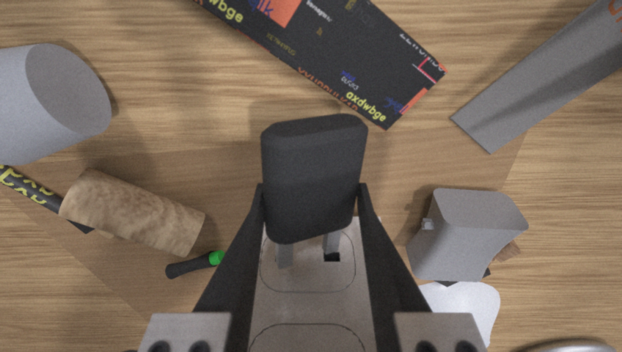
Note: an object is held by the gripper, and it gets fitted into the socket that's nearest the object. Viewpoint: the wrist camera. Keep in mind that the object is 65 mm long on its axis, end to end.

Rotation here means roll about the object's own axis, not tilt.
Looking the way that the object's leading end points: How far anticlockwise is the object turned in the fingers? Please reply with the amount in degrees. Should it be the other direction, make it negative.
23.4
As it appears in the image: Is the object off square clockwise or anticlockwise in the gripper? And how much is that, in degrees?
anticlockwise, 23.4 degrees
